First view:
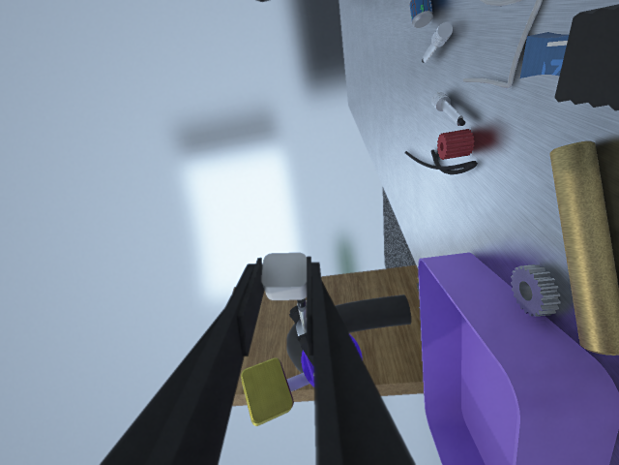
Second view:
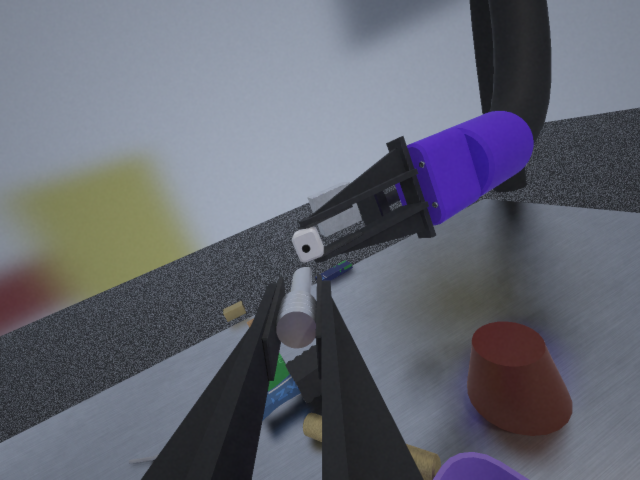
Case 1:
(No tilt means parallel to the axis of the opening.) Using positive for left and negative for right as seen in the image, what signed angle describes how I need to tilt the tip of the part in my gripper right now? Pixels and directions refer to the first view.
-1.7°
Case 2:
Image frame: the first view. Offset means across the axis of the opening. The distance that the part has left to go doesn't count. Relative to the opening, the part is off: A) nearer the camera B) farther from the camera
B
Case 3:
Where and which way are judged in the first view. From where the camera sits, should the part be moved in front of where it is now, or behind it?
in front
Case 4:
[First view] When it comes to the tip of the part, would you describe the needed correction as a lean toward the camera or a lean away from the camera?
Toward
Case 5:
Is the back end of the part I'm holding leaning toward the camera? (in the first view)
Yes.
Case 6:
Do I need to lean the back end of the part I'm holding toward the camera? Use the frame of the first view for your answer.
No.
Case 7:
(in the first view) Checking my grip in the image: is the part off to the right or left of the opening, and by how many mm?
Right, 4.6 mm
